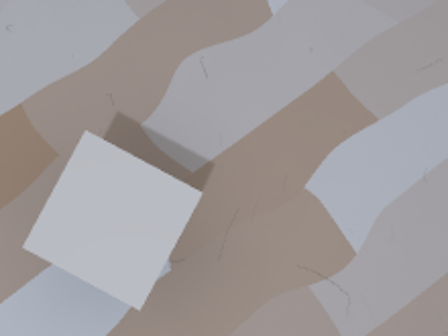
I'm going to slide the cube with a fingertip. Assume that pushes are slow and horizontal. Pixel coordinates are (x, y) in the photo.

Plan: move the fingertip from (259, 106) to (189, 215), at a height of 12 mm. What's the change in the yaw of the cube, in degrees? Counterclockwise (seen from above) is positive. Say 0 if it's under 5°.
-44
